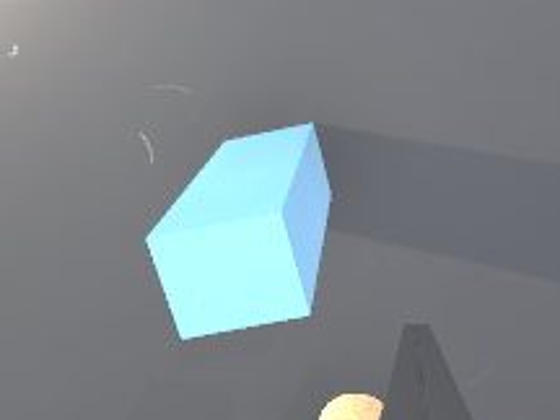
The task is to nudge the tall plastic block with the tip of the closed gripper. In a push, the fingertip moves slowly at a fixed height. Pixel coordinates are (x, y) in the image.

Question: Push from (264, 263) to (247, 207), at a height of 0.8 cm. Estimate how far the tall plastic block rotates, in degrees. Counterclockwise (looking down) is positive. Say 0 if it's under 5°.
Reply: -18
